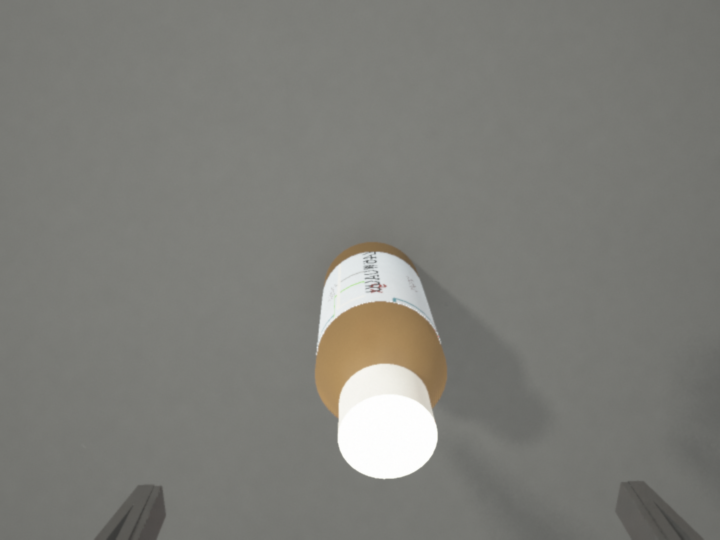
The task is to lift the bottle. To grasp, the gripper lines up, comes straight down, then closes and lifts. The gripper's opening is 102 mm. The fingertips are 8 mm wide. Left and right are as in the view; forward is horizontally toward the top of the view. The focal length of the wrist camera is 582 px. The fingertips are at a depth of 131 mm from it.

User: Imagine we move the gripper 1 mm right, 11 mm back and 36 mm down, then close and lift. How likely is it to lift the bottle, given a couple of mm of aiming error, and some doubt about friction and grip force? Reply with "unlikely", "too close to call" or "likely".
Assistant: too close to call

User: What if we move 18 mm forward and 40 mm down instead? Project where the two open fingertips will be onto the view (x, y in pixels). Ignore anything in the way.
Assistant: (200, 345) and (564, 344)
